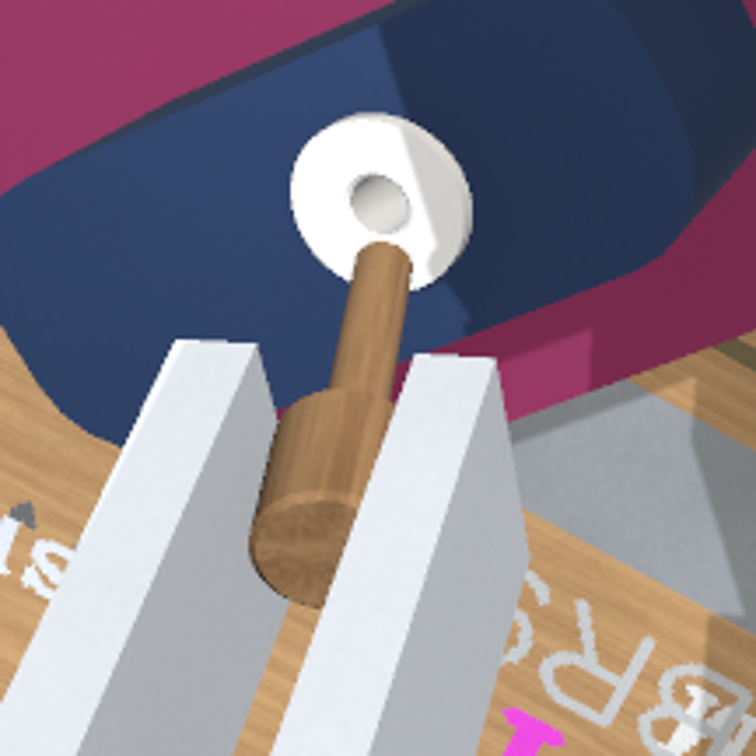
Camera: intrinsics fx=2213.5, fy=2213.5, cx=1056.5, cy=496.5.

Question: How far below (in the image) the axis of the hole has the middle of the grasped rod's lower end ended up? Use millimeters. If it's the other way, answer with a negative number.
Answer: 0.9

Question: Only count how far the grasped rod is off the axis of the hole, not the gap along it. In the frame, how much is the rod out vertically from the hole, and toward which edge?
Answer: 0.9 mm, toward the bottom edge

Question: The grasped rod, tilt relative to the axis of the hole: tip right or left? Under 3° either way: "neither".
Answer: Left

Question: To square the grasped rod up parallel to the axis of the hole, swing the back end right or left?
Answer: Left

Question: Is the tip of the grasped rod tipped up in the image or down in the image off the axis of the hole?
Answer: Up

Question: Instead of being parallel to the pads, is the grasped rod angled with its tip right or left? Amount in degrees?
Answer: Left, 10°

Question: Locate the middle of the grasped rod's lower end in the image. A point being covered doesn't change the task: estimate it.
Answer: (384, 261)

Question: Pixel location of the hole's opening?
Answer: (377, 207)

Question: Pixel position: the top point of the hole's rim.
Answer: (373, 178)

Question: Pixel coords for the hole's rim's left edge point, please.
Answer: (348, 206)

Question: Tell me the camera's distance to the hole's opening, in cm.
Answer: 18.6 cm

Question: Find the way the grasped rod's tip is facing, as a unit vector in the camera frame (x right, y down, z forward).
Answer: [-0.14, -0.60, 0.79]

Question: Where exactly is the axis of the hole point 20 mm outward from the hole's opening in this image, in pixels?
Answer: (265, 292)

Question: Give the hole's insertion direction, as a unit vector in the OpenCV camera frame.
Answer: [0.13, -0.42, 0.90]

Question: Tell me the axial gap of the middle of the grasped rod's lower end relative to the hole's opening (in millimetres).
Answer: 10.0 mm

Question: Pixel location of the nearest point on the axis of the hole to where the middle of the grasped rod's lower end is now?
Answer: (324, 248)
